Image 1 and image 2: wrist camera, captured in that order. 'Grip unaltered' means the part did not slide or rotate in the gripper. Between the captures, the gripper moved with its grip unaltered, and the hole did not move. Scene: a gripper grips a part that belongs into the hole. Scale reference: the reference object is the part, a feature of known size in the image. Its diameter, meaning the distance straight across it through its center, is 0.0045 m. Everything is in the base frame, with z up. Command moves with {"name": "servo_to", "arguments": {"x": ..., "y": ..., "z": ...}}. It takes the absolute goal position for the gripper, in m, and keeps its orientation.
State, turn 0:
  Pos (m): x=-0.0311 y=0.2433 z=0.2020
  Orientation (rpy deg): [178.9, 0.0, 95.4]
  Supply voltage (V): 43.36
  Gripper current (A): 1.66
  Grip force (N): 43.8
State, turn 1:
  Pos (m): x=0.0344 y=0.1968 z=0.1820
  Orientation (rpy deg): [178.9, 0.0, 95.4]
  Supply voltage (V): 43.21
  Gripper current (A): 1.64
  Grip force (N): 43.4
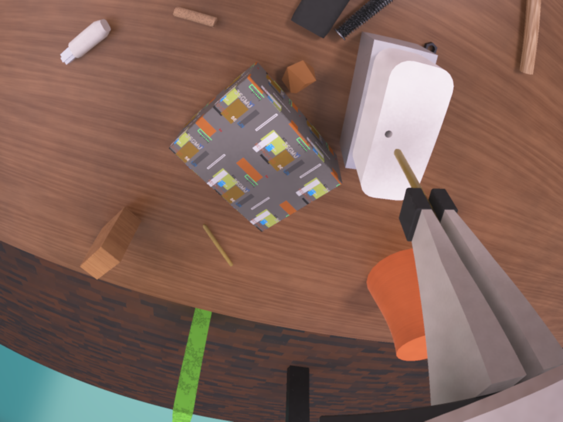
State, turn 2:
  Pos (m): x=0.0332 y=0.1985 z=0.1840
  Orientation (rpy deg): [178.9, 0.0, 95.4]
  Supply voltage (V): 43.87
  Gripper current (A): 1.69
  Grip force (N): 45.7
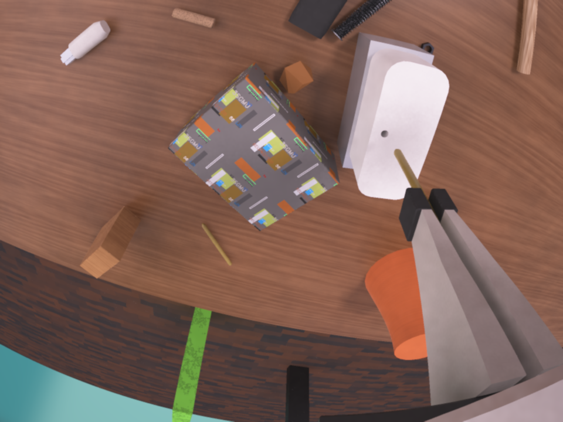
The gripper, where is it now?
x=0.0332 y=0.1985 z=0.1840
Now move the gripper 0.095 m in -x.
{"name": "servo_to", "arguments": {"x": -0.0618, "y": 0.1985, "z": 0.1840}}
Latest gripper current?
1.69 A
